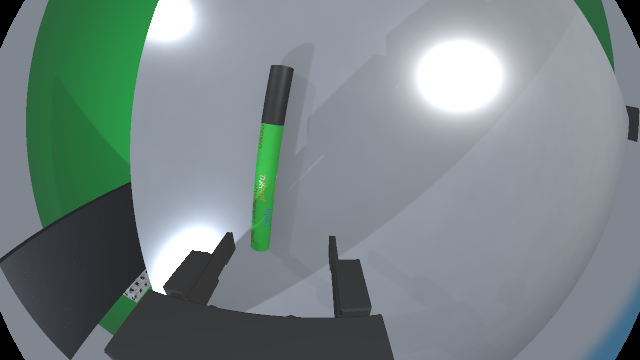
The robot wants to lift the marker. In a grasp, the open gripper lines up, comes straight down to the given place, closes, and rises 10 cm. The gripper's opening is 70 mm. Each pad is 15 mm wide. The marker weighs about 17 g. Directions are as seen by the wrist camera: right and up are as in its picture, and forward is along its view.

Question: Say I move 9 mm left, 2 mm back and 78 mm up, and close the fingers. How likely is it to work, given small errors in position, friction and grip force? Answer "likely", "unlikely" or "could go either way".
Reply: likely

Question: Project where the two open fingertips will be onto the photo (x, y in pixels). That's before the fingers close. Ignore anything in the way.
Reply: (221, 135) and (316, 133)

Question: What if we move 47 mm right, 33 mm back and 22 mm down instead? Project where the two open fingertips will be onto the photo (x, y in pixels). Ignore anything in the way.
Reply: (291, 293) and (406, 289)

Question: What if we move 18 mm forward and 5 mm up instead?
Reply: (241, 229) and (327, 231)

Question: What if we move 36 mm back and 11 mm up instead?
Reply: (210, 238) and (331, 244)

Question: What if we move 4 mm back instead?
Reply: (232, 241) and (328, 245)
